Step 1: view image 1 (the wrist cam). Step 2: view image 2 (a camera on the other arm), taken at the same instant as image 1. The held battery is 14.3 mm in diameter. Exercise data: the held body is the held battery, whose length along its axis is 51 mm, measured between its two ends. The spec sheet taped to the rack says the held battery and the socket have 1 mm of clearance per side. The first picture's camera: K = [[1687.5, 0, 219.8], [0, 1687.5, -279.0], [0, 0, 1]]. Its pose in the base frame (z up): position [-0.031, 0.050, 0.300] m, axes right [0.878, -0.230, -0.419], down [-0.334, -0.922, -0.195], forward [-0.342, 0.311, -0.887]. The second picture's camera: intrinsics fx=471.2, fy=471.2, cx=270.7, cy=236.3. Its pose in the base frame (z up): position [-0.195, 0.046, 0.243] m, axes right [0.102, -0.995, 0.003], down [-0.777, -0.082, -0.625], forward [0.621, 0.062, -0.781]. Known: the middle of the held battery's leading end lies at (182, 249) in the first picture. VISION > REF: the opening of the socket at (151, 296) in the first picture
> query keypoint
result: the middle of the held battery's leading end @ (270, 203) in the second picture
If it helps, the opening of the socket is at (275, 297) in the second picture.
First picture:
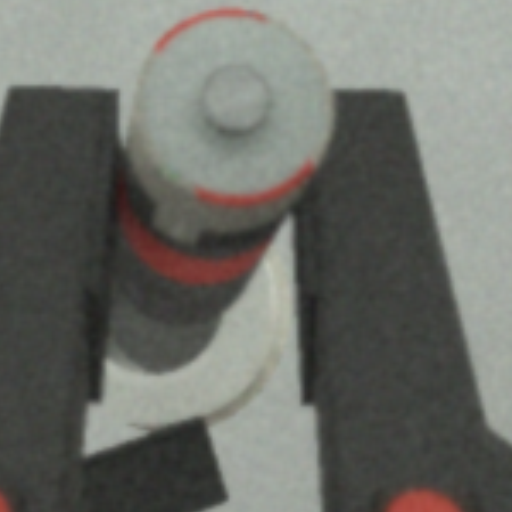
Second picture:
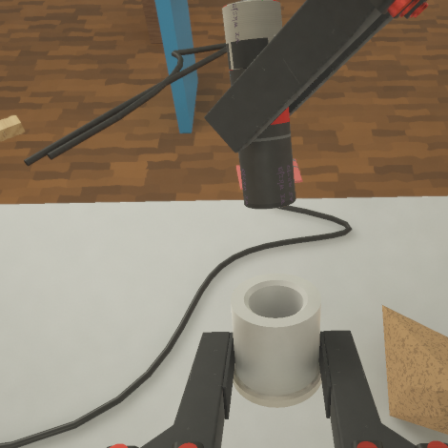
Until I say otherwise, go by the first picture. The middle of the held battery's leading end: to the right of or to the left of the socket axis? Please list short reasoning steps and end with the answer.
Tip at (182, 249), socket at (151, 296)
Gap along the axis ≈ 27.4 mm
Pushed straight in, it lands at (203, 267)
Its miss has a component of 51.3 px to the right
Scale that way ≈ 8.92 px/mm
Offset = 51.3 / 8.92 = 5.8 mm
Answer: Right

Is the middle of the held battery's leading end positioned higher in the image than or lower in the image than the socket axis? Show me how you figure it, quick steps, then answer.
Tip at (182, 249), socket at (151, 296)
Gap along the axis ≈ 27.4 mm
Pushed straight in, it lands at (203, 267)
Its miss has a component of 29.1 px toward the top of the picture
Scale that way ≈ 9.43 px/mm
Offset = 29.1 / 9.43 = 3.1 mm
Answer: Higher

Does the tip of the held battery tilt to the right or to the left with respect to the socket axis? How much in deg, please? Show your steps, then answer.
Tip at (182, 249)
50 mm back along its center line: (234, 103)
If it were straight, that would be at (119, 196)
The difference has a component of 112.8 px to the right
At about 14.21 px/mm, that's 112.8 / 14.21 = 7.9 mm
Its back end leans asin(7.9 / 50) = 9° that way, so its tip points to the left
Answer: 9 degrees left

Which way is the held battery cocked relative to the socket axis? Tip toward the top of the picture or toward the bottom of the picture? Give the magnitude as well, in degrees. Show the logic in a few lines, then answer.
Tip at (182, 249)
50 mm back along its center line: (234, 103)
If it were straight, that would be at (119, 196)
The difference has a component of 94.7 px toward the top of the picture
At about 14.6 px/mm, that's 94.7 / 14.6 = 6.5 mm
Its back end leans asin(6.5 / 50) = 7° that way, so its tip points toward the bottom of the picture
Answer: 7 degrees down
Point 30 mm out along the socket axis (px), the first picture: (119, 282)
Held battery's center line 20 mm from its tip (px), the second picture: (263, 129)
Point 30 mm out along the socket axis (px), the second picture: (274, 204)
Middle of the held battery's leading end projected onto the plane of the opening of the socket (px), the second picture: (272, 285)
